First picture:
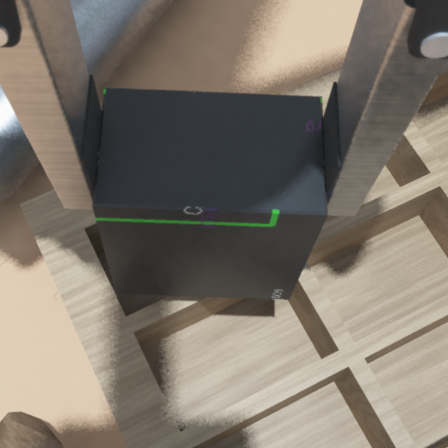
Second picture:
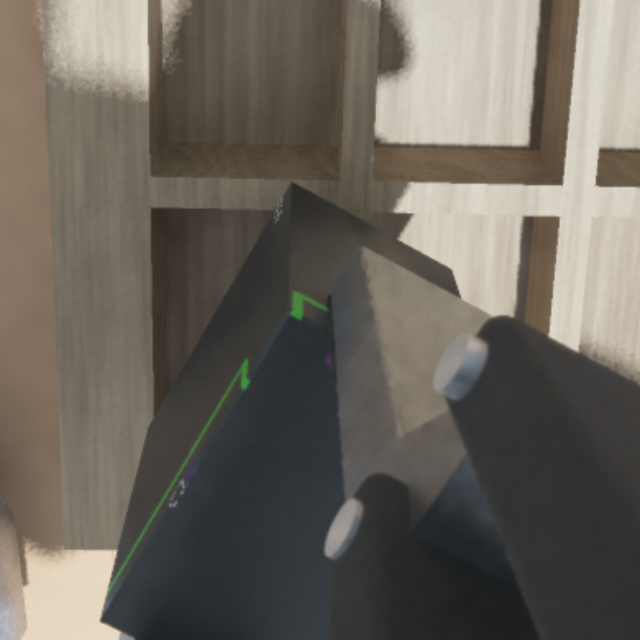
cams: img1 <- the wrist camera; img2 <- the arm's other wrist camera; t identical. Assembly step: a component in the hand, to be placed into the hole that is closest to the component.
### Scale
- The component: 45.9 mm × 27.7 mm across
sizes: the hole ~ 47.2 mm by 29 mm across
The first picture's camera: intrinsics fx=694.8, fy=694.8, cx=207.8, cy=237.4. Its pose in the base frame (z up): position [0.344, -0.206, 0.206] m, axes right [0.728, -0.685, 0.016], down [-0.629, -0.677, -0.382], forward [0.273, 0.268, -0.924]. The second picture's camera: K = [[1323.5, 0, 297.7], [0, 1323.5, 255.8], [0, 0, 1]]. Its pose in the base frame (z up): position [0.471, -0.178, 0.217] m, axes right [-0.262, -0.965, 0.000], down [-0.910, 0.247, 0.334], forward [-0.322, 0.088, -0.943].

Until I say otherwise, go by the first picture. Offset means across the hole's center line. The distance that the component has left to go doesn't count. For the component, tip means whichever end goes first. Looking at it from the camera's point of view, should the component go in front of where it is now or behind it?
behind

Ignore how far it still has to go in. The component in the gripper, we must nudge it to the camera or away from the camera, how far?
Away from the camera, 6.2 mm.

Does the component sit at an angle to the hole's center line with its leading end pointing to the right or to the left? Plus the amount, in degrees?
left, 1 deg

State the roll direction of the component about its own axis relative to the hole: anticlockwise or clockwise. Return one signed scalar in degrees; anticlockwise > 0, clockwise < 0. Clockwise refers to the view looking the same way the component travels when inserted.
-28

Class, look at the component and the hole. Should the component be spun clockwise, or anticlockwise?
anticlockwise

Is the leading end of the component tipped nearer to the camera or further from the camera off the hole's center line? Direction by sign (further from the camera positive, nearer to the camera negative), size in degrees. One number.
-1
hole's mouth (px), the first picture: (180, 236)
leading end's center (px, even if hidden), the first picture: (204, 249)
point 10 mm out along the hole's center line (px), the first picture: (180, 222)
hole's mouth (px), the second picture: (243, 350)
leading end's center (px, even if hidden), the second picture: (296, 348)
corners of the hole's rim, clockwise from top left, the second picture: (150, 207), (339, 211), (330, 483), (154, 480)
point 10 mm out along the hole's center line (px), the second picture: (241, 377)
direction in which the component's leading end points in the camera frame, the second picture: [0.00, -0.31, 0.95]
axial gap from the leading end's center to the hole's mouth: 5.9 mm
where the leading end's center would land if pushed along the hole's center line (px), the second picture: (296, 333)
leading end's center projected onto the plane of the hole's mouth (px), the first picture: (203, 256)
